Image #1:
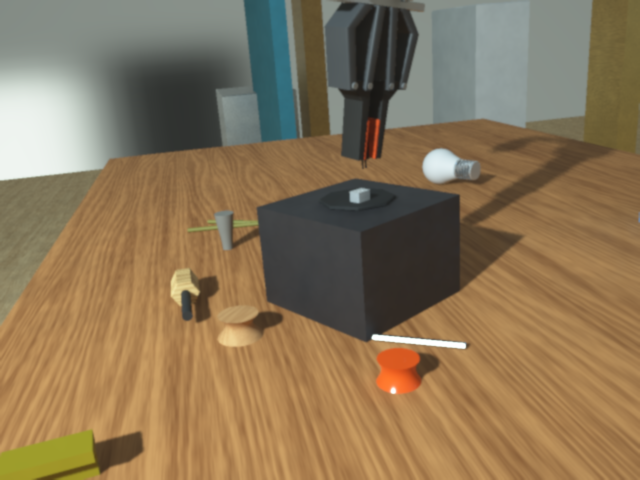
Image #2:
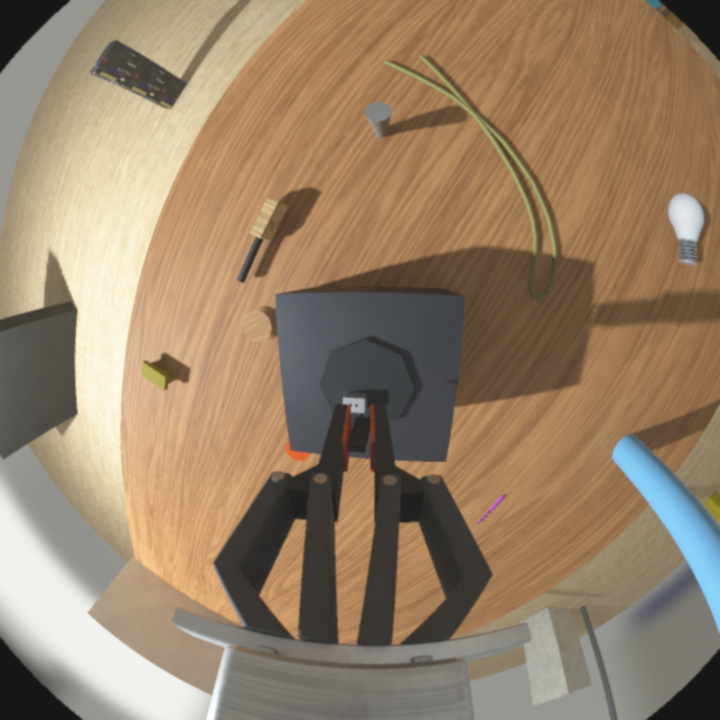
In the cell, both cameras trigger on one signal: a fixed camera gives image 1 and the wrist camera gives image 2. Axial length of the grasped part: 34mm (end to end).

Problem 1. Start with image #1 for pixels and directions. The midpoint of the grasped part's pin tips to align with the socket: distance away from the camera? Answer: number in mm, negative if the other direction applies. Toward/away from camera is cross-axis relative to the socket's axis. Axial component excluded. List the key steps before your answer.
Image #1: tip at [364, 168], socket at [359, 190]
Image #2: tip at [365, 415], socket at [353, 405]
Let g be the gap along the axis, d the offset away from image #1's camera, and s the offset to the right in image #1
s ≈ 4.5 mm
In image #1 it looks 16.8 mm out along the axis: 0.97 g + 0.24 d = 16.8
In image #2 it looks 2.8 mm out along the axis: 0.47 g - 0.79 d + 0.4 s = 2.8
Solving: g = 15.4 mm, d = 7.9 mm
Answer: -7.9
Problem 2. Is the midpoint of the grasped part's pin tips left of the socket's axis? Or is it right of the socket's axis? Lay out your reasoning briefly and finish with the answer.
Tip at [364, 168], socket at [359, 190]
Gap along the axis ≈ 15.3 mm
Pushed straight in, it lands at [365, 187]
Its miss has a component of 5.9 px right
Scale that way ≈ 1.31 px/mm
Offset = 5.9 / 1.31 = 4.5 mm
Answer: Right
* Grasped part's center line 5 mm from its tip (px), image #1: [364, 161]
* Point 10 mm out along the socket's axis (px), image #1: [359, 177]
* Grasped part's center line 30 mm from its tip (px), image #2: [357, 443]
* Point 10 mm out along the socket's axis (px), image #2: [350, 413]
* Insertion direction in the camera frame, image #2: [0.13, -0.28, 0.95]
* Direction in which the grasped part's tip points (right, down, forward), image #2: [0.12, -0.24, 0.96]
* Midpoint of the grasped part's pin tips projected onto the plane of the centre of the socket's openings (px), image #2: [368, 402]
